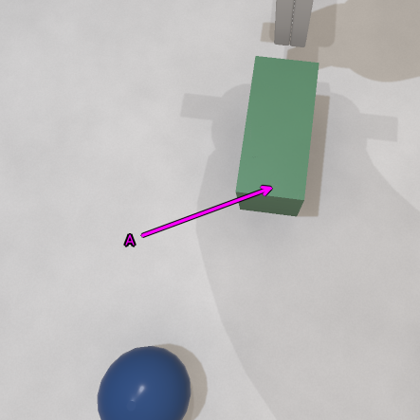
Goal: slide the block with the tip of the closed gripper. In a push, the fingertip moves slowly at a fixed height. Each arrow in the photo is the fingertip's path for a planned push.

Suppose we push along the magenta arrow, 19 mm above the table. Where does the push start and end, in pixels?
From [142, 235] to [270, 188]

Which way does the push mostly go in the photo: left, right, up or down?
right

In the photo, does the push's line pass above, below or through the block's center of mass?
Below it

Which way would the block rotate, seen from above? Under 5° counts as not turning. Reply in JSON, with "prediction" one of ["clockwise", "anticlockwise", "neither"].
{"prediction": "anticlockwise"}
